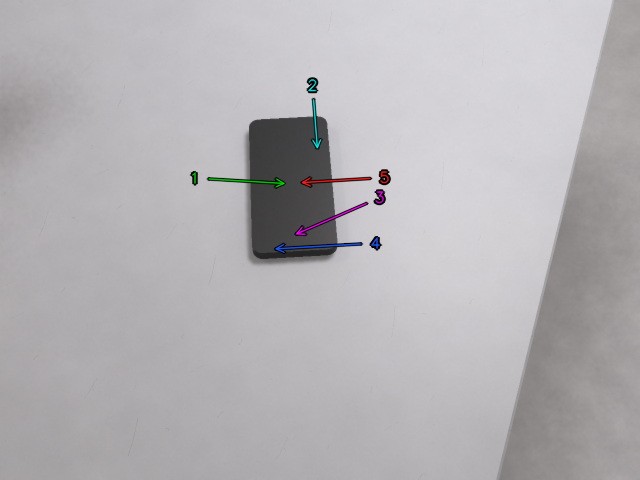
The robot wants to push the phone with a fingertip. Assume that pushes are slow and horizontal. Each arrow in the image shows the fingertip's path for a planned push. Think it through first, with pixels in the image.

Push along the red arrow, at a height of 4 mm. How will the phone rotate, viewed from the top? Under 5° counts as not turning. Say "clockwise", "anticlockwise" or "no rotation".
Center of mass: (291, 184)
Path: (370, 178) to (302, 182)
Looking along the push, its line passes 1 mm right of the center of mass.
That leaves almost no lever to turn it.
Answer: no rotation
